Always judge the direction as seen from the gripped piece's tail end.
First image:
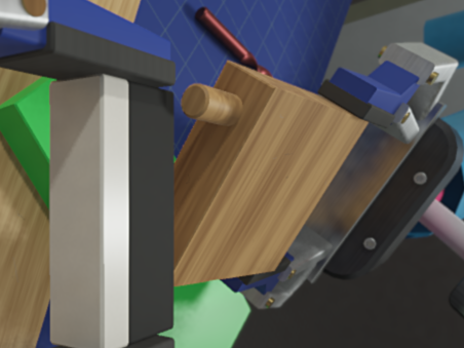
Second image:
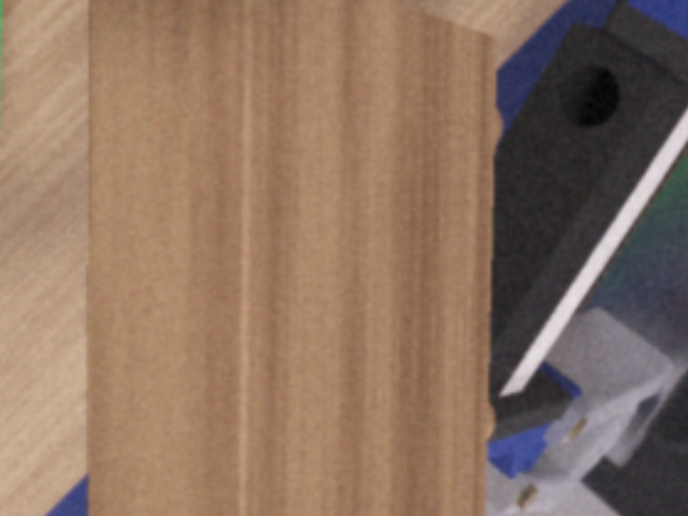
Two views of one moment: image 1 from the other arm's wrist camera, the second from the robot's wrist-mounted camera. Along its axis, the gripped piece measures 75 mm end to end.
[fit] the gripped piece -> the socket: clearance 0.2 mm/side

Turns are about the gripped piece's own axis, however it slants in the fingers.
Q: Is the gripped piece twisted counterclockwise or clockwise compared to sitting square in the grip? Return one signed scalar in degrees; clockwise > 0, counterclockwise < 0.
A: 2.4

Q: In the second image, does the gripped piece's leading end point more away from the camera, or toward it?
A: away

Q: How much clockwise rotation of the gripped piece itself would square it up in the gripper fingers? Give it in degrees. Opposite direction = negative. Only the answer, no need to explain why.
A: -2.4
